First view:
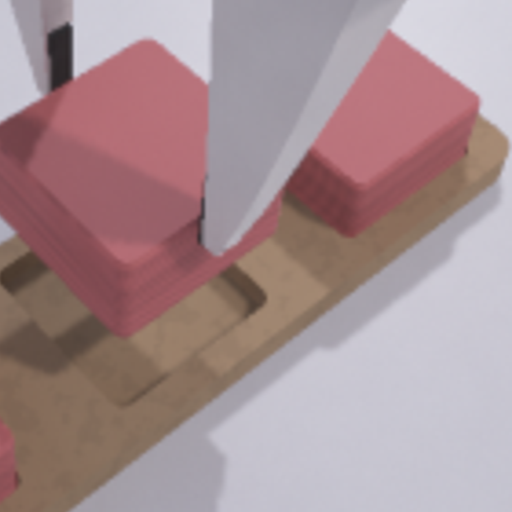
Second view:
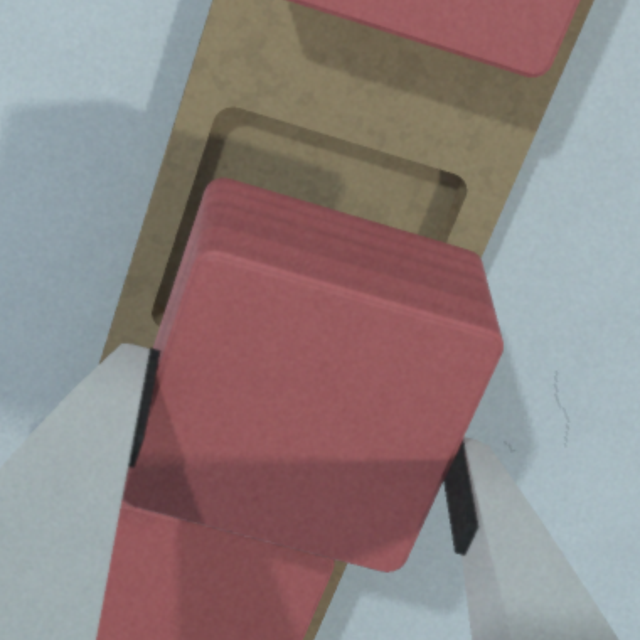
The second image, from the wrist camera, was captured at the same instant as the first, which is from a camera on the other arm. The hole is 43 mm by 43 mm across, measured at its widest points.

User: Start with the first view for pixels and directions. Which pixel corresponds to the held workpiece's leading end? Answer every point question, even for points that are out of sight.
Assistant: (134,218)
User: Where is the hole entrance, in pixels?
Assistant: (132,287)
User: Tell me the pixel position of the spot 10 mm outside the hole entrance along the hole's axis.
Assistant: (133,260)
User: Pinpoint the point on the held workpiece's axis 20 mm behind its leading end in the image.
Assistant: (137,155)
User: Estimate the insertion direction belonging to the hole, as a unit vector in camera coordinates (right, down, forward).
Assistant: [-0.02, 0.66, 0.75]
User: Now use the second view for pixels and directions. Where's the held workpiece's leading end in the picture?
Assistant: (305,331)
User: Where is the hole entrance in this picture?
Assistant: (305,253)
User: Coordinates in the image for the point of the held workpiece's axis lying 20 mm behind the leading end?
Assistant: (305,408)
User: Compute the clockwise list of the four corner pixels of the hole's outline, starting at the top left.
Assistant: (219,101), (473,179), (383,391), (147,324)
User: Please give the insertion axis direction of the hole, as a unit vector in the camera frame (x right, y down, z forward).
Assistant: [0.00, -0.42, 0.91]
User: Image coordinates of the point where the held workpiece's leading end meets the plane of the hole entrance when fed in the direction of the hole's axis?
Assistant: (305,255)
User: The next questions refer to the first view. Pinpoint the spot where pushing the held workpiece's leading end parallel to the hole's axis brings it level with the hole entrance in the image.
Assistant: (131,287)
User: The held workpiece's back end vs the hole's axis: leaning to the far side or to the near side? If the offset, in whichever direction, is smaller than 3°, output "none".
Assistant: none
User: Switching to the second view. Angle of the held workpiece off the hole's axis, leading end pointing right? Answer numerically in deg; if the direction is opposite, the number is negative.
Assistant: 0
